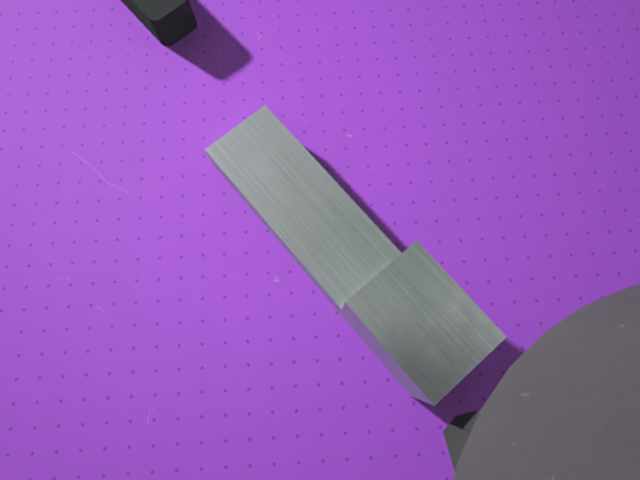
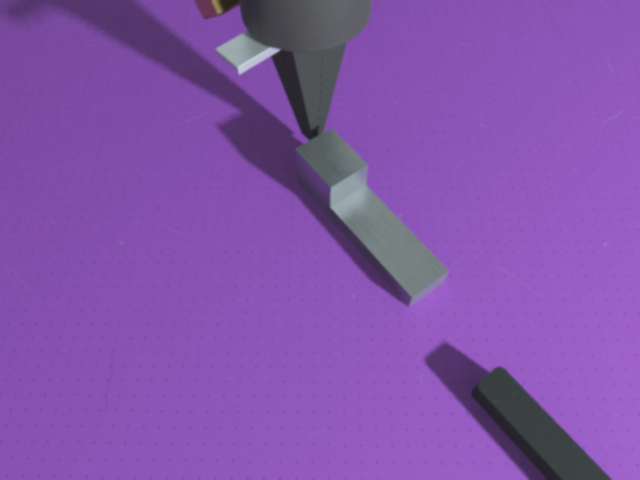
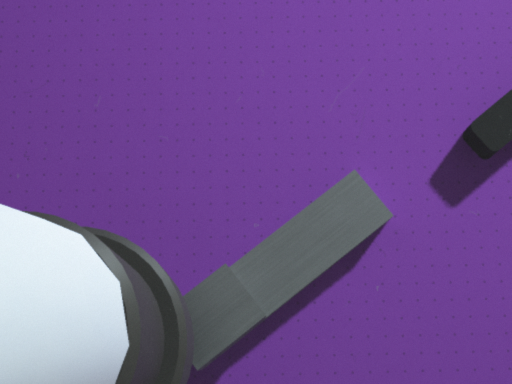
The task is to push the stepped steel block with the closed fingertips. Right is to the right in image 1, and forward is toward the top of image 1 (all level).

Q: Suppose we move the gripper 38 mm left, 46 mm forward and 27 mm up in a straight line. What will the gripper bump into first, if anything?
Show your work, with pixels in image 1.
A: Path of the gripper's tip: [463, 438] to [372, 314]
Height above the table: 13 mm to 40 mm
After 15 mm, a finger hits the stepped steel block at [457, 381].
Answer: The stepped steel block
